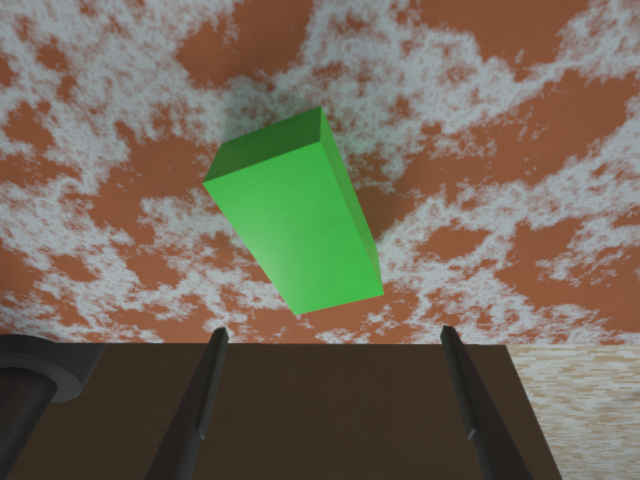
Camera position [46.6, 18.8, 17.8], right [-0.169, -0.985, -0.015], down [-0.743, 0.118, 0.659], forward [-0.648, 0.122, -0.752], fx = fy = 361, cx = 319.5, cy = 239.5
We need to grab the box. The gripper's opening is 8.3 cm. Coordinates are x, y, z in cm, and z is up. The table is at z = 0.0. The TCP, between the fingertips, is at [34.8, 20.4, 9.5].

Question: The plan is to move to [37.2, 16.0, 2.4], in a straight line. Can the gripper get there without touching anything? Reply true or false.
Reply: false

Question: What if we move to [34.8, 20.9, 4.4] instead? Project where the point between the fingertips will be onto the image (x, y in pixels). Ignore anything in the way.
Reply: [323, 243]

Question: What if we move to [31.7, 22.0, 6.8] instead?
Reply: [309, 323]
